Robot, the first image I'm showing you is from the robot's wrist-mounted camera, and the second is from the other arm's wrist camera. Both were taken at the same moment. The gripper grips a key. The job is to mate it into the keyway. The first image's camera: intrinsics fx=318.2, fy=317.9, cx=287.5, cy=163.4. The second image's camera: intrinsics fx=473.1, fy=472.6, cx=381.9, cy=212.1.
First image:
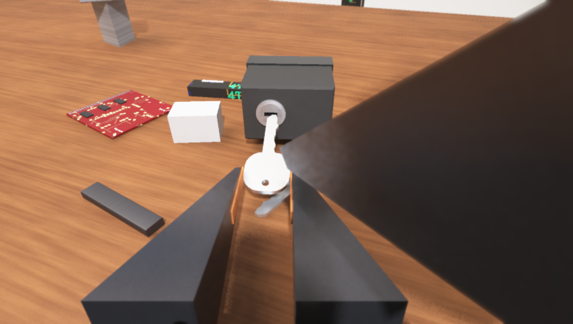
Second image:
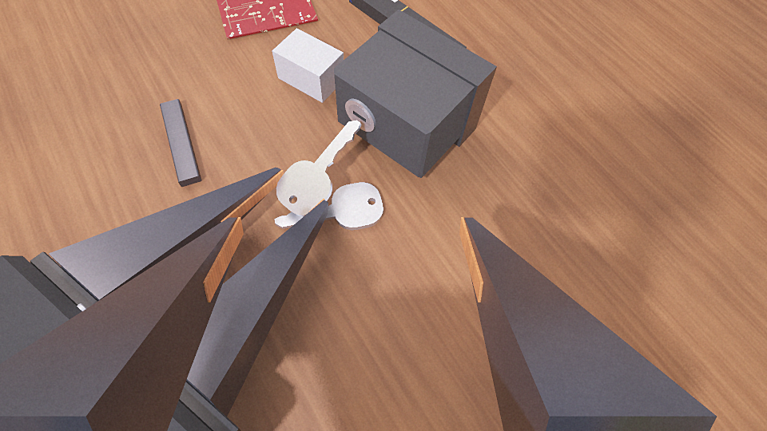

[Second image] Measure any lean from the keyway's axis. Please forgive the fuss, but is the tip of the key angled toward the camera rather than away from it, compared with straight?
Yes
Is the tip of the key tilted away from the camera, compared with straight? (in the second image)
No
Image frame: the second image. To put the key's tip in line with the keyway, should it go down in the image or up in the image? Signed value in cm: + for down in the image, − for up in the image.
-0.19
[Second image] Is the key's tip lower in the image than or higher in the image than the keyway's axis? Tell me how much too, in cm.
Lower, 0.19 cm
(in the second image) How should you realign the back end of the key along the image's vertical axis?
Tilt it up
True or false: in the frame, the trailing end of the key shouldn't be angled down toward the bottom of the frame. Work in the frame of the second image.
True
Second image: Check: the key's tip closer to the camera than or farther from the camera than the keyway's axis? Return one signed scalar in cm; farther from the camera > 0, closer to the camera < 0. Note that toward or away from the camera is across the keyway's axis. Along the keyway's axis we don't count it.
-0.16
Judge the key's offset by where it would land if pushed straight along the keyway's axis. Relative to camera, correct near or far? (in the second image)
Far
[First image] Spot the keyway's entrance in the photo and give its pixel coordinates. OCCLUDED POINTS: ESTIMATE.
x=270, y=114
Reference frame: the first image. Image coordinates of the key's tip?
x=274, y=116
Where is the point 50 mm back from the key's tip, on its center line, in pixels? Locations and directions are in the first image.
x=265, y=188
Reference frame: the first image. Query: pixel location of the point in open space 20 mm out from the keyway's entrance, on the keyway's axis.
x=267, y=131
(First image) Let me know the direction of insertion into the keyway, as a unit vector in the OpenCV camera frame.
[0.04, -0.60, 0.80]
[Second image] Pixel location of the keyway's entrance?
x=359, y=116
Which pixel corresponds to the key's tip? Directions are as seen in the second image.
x=359, y=122
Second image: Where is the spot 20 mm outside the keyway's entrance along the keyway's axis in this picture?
x=331, y=142
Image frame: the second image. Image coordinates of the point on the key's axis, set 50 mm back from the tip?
x=290, y=204
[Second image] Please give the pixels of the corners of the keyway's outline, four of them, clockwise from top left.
x=353, y=110, x=365, y=119, x=365, y=122, x=353, y=113
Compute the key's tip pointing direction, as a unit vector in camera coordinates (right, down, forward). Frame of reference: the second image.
[0.63, -0.77, 0.06]
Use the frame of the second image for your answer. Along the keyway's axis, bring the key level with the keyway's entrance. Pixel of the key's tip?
x=363, y=118
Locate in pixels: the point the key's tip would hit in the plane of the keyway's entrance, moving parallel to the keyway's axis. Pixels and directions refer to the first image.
x=274, y=113
